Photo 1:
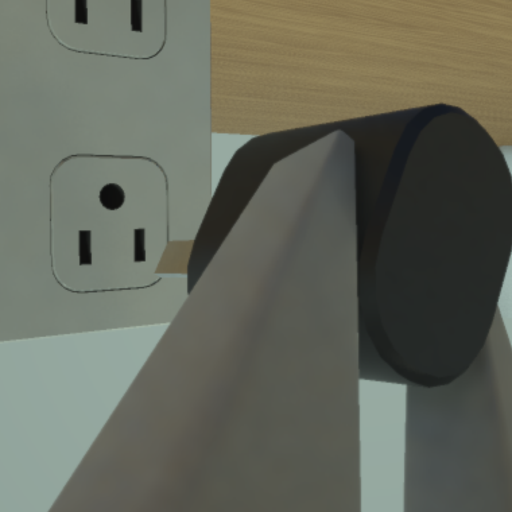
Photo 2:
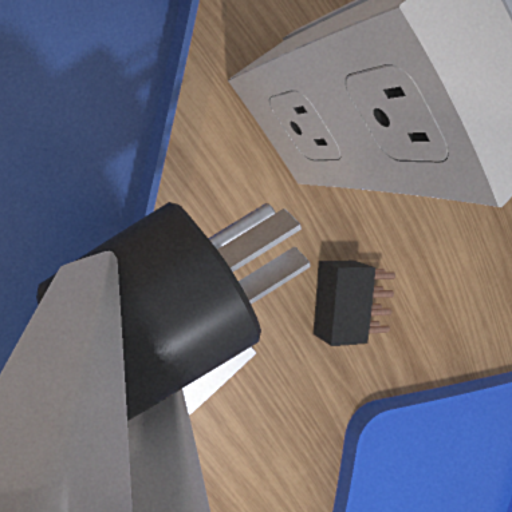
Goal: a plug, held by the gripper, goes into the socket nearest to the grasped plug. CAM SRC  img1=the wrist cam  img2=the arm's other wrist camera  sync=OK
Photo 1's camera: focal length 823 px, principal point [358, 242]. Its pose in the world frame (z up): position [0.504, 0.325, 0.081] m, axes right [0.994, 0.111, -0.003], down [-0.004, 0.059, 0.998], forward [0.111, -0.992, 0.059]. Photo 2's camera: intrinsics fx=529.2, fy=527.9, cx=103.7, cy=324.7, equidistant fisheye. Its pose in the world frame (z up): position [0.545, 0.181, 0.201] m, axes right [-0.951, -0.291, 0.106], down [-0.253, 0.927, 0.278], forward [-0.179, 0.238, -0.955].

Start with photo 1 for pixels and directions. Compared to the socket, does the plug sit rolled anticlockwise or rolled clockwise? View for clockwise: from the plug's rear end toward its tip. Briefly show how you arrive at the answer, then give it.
Across its tip, its midline runs from [184, 290] to [218, 210]
Matched to the socket, that would run from [203, 295] to [199, 204]
So it's rolled about 30° clockwise
So: clockwise

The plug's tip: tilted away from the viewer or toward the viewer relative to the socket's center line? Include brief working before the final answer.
If it were straight, the plug would be seen about 31° from end-on
It's seen about 36° from end-on
Its rear end leans 36 - 31 = 5° away from the viewer, so its tip points toward the viewer
So: toward

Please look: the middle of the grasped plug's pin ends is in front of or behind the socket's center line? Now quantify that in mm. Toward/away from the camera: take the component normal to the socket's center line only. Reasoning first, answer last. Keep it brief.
Photo 1: tip at [201, 249], socket at [112, 223]
Photo 2: tip at [286, 224], socket at [394, 116]
Let g be the gap along the axis, d the offset away from photo 1's camera, and s the offset downward in photo 1
s ≈ 3.7 mm
In photo 1 it looks 15.6 mm out along the axis: 0.42 g + 0.91 d - 0.02 s = 15.6
In photo 2 it looks 34.5 mm out along the axis: 0.84 g - 0.23 d - 0.5 s = 34.5
Solving: g = 42.6 mm, d = -2.4 mm
So: in front, 2.4 mm

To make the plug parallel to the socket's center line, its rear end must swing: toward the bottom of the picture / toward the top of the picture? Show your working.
Tip at [201, 249]
50 mm back along its center line: [416, 244]
If it were straight, that would be at [392, 269]
The difference has a component of 27.5 px toward the top of the picture
At about 7.33 px/mm, that's 27.5 / 7.33 = 3.8 mm
Its rear end leans asin(3.8 / 50) = 4° that way, so its tip points toward the bottom of the picture
So: down
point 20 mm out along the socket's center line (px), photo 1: [155, 226]
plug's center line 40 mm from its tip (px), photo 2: [135, 317]
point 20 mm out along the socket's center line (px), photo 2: [342, 158]
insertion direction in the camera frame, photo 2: [0.78, -0.62, -0.09]
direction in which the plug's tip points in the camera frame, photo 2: [0.84, -0.52, -0.13]
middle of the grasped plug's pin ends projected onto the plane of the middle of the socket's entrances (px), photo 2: [407, 125]
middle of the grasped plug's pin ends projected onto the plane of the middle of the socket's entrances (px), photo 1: [100, 239]

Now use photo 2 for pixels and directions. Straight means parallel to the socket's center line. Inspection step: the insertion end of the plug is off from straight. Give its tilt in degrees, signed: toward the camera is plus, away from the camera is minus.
2°

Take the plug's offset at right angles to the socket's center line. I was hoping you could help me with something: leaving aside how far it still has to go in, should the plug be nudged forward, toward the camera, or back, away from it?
back

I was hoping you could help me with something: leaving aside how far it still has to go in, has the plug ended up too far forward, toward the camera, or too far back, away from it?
forward
